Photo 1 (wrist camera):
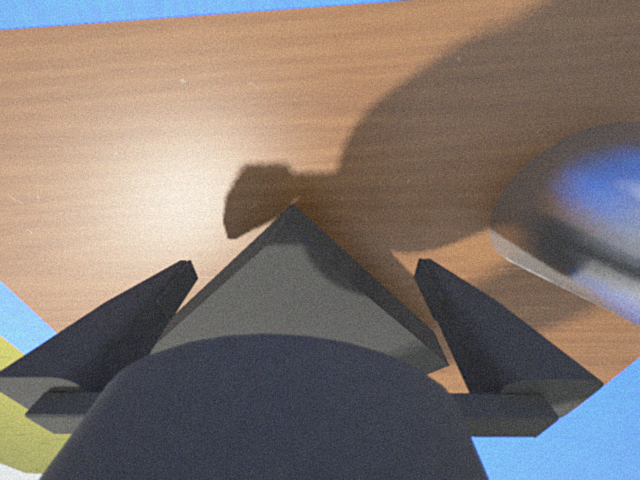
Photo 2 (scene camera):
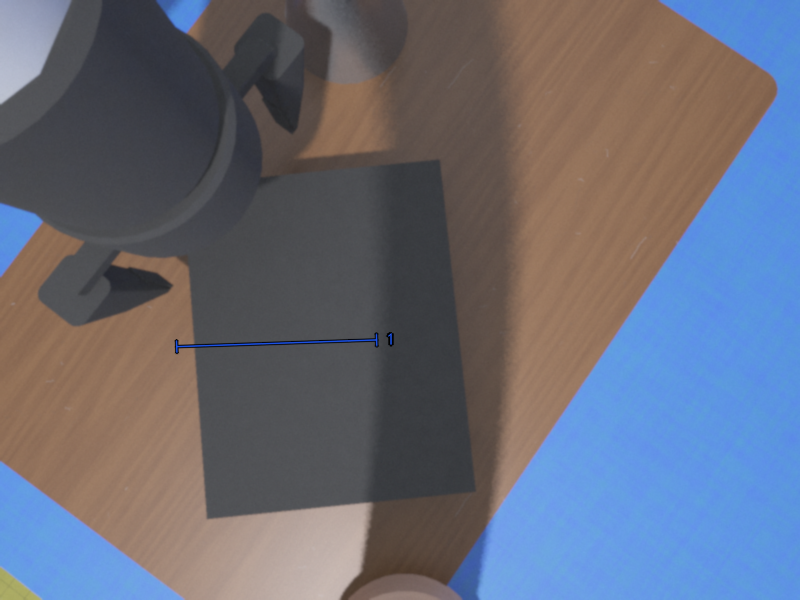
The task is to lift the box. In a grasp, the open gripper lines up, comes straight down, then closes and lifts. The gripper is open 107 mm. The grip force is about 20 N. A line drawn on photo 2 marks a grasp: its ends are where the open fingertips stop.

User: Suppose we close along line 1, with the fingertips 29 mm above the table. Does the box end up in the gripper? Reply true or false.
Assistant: false
